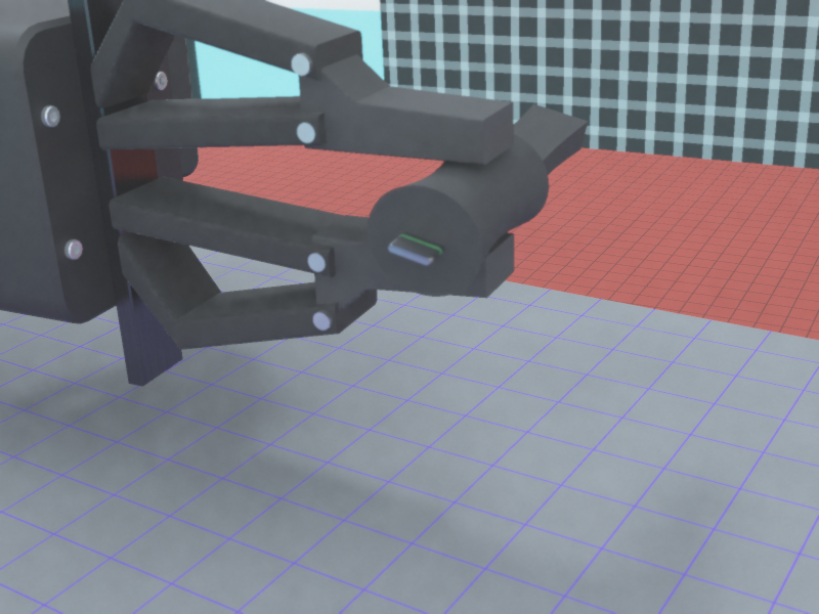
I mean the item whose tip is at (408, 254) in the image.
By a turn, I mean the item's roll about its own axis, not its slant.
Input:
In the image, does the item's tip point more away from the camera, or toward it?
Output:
Toward
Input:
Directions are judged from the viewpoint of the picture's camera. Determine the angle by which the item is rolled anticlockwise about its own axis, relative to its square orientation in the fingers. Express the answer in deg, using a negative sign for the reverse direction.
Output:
-14
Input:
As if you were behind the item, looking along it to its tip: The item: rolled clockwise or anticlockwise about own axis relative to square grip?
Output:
Anticlockwise
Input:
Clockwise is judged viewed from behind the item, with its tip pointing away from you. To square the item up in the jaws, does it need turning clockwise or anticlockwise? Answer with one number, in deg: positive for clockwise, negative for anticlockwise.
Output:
14
